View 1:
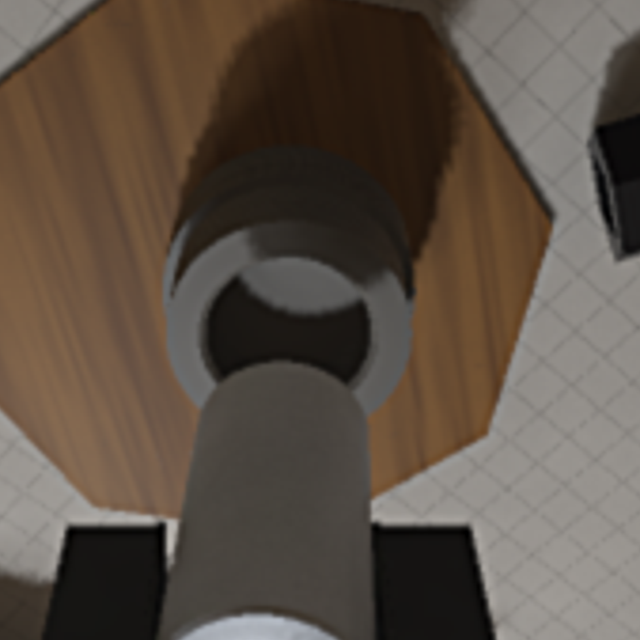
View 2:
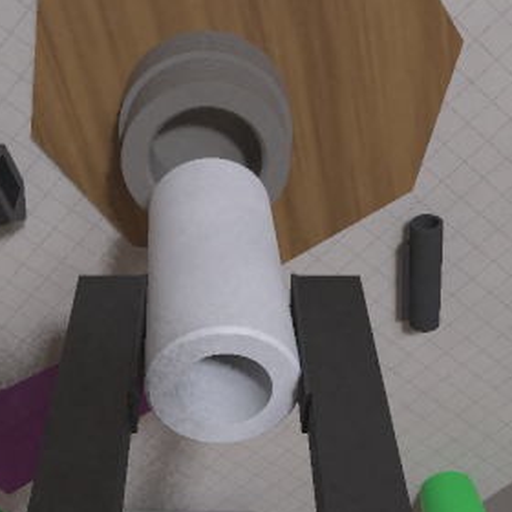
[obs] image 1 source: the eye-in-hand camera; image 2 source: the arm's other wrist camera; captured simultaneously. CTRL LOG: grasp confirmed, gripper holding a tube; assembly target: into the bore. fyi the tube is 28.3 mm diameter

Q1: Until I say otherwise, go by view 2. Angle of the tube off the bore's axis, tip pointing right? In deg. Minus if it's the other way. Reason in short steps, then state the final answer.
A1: Tip at (209, 211)
50 mm back along its center line: (220, 351)
If it were straight, that would be at (211, 351)
The difference has a component of 9.6 px right
At about 5.32 px/mm, that's 9.6 / 5.32 = 1.8 mm
Its tail end leans asin(1.8 / 50) = 2° that way, so its tip points left
=> -2
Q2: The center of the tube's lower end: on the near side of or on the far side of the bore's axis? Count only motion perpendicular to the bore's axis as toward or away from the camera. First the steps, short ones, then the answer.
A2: View 2: tip at (209, 211), bore at (205, 163)
View 1: tip at (282, 438), bore at (288, 338)
Let g be the gap along the axis, d the offset away from view 2's camera, and s the offset to the right in view 2
s ≈ 0.9 mm
In view 2 it looks 11.2 mm out along the axis: 0.48 g + 0.88 d = 11.2
In view 1 it looks 16.2 mm out along the axis: 0.46 g - 0.89 d = 16.2
Solving: g = 29.1 mm, d = -3.2 mm
=> near side
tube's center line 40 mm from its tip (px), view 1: (270, 592)
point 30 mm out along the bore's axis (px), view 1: (288, 425)
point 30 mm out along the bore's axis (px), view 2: (206, 224)
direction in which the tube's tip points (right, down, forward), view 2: [-0.05, -0.58, 0.81]
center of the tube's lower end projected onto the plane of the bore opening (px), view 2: (209, 152)
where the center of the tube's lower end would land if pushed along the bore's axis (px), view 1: (283, 353)
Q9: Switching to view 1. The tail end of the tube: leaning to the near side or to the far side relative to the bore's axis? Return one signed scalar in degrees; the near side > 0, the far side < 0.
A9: 0
